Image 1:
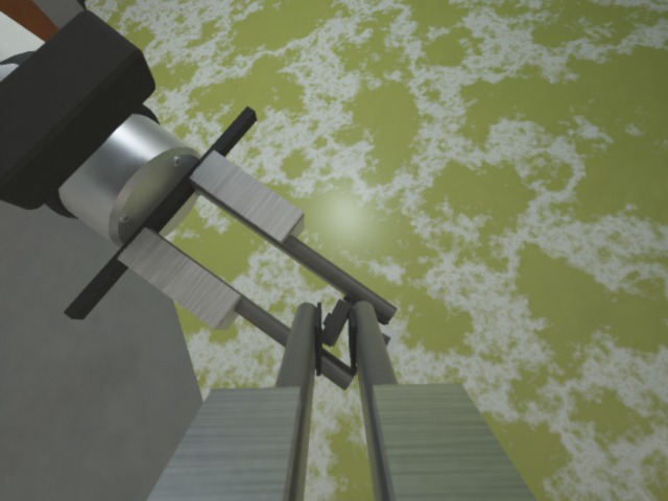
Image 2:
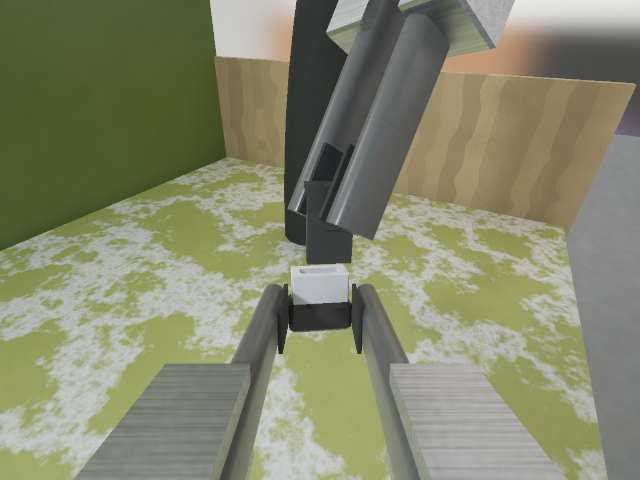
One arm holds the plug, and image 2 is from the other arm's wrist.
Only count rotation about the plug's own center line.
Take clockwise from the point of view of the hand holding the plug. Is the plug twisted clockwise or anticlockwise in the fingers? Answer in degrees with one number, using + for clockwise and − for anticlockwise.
29
